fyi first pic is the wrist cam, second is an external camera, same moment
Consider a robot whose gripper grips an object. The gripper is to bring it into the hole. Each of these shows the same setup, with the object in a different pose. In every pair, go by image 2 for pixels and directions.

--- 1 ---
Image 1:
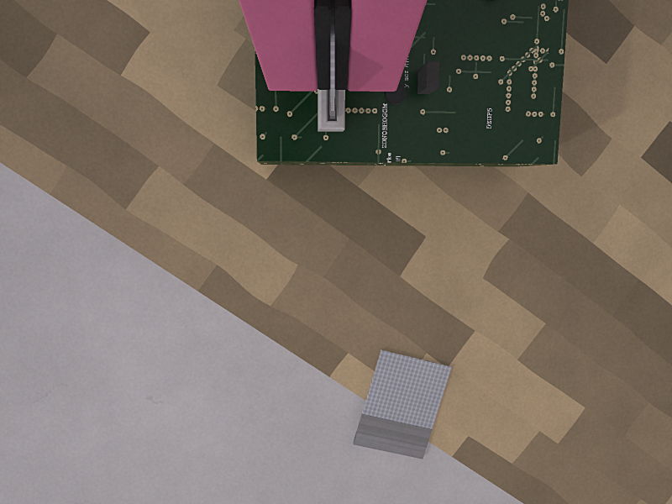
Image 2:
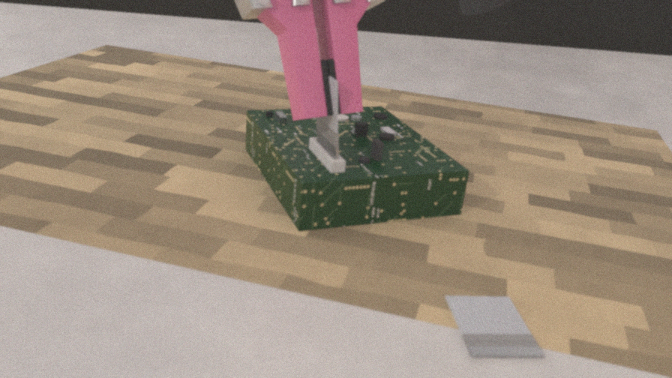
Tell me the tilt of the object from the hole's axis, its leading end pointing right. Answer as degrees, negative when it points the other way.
5

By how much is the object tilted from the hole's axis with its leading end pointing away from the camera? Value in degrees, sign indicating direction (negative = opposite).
1

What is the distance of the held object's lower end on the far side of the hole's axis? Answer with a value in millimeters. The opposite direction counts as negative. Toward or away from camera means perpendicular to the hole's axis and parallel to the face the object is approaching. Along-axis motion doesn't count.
-0.1

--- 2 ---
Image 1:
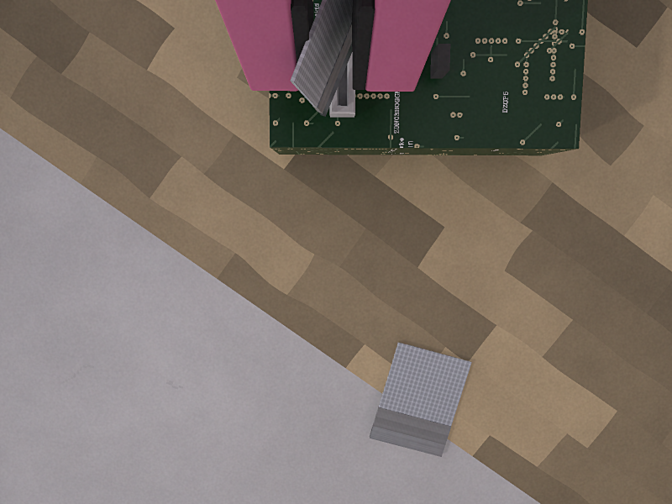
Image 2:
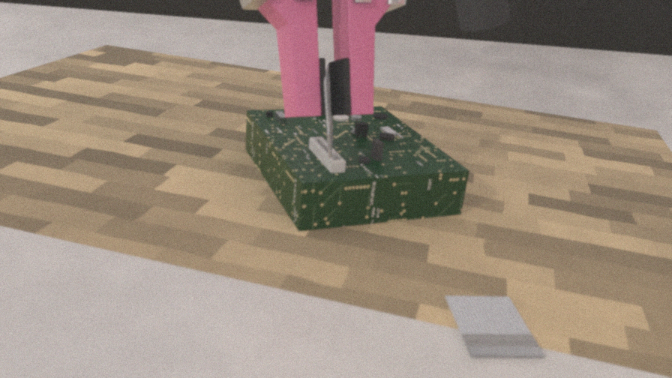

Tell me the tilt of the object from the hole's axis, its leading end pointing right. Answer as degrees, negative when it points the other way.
8

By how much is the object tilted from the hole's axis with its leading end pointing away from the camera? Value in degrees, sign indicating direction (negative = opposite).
2

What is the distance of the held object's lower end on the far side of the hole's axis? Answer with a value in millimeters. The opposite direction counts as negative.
-3.7

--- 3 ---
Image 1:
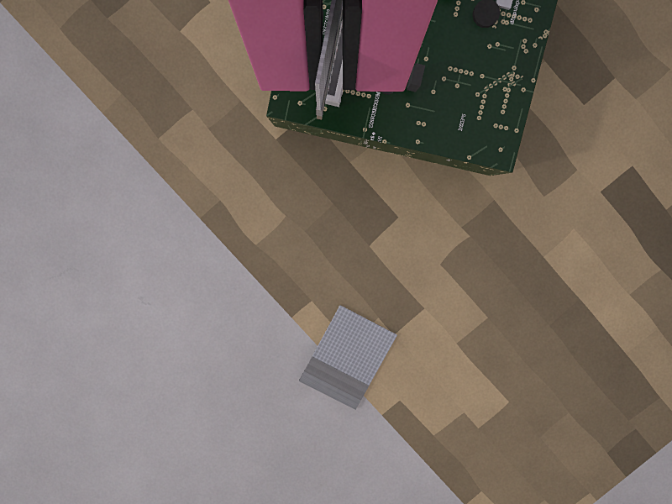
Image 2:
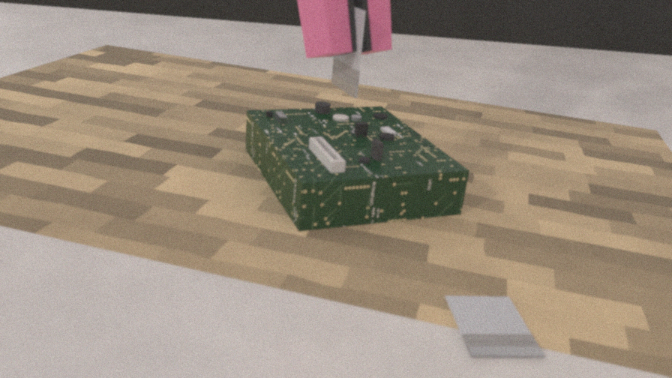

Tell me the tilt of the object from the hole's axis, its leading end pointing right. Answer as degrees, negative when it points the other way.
0

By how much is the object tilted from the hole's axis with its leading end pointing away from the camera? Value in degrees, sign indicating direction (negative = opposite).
-2

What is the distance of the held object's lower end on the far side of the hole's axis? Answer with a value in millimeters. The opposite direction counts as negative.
-11.1

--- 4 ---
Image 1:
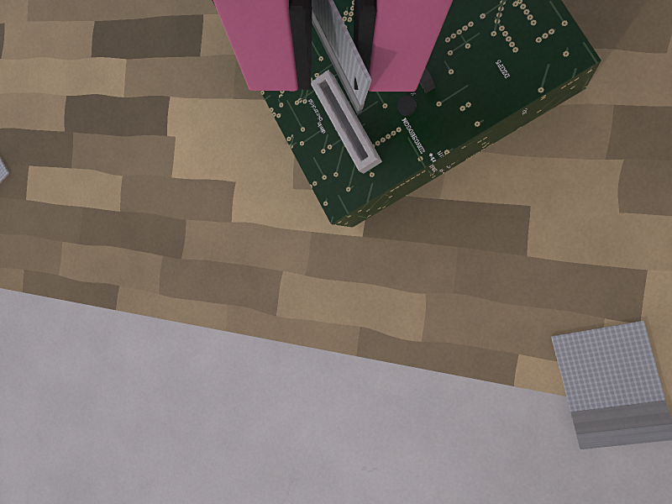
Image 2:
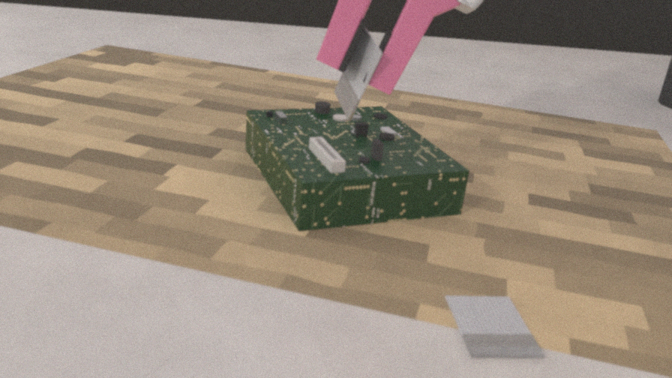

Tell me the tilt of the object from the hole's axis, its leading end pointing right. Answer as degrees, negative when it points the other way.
-18

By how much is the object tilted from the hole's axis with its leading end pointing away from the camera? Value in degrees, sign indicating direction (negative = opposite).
9

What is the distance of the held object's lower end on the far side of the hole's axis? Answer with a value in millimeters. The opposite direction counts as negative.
6.8
